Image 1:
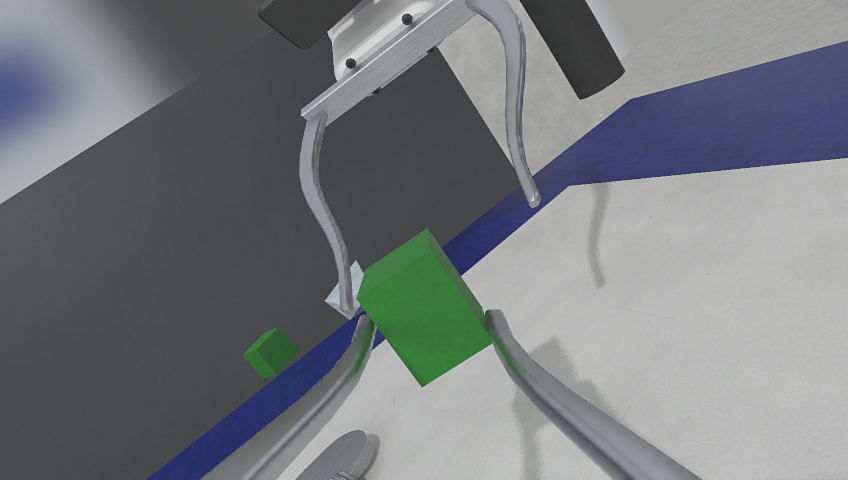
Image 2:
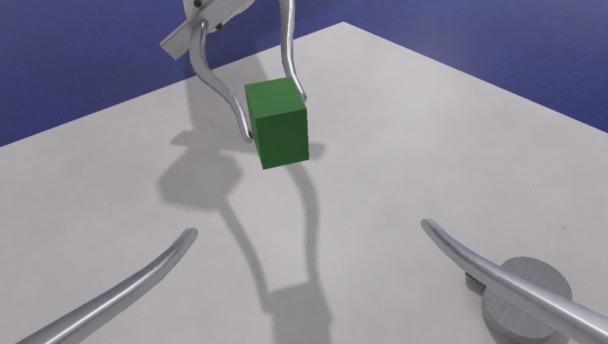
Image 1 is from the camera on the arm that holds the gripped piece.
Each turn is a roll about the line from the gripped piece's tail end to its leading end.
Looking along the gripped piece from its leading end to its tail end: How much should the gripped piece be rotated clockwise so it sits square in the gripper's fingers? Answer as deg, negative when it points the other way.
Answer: -32
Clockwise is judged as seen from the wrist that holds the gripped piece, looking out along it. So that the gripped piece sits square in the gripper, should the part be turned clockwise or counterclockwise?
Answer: clockwise
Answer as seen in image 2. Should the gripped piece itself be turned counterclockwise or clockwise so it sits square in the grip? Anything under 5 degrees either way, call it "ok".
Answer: counterclockwise
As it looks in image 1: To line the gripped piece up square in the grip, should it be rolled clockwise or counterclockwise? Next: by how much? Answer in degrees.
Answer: clockwise, 32 degrees
